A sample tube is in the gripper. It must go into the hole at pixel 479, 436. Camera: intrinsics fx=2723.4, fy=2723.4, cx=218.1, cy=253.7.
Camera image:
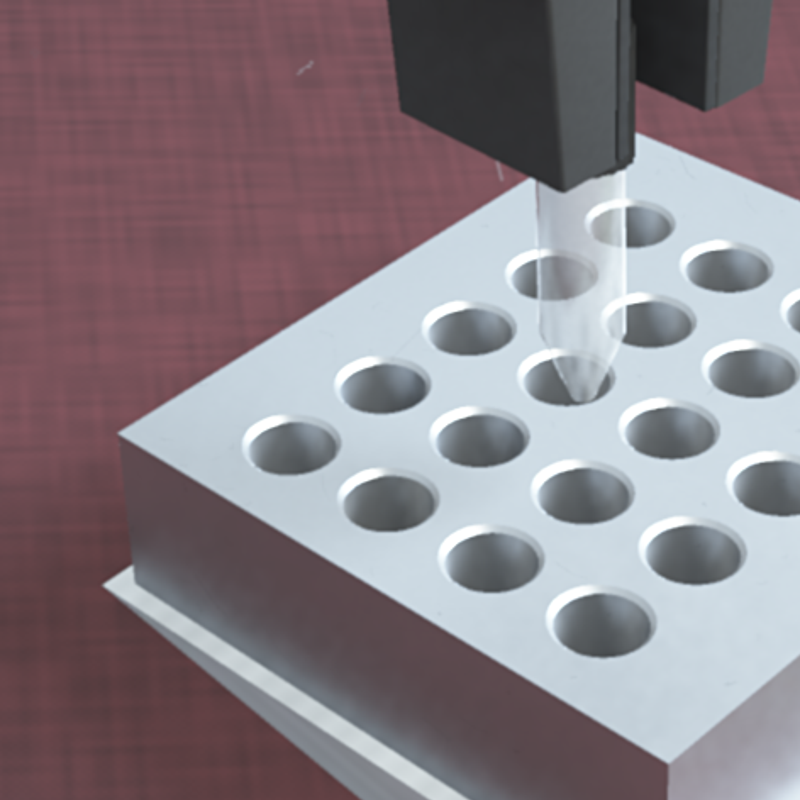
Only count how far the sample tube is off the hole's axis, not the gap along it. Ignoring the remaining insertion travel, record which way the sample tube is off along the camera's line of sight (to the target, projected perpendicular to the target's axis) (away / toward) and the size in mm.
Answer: Toward, 4.9 mm
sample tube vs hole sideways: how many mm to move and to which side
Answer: 10.8 mm, left
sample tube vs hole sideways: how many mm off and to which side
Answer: 10.8 mm, right
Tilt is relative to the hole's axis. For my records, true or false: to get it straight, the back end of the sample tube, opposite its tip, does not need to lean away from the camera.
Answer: True
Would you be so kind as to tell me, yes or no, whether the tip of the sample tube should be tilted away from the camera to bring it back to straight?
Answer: Yes
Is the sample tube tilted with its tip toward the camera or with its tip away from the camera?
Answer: It's tilted 7° with its tip toward the camera.
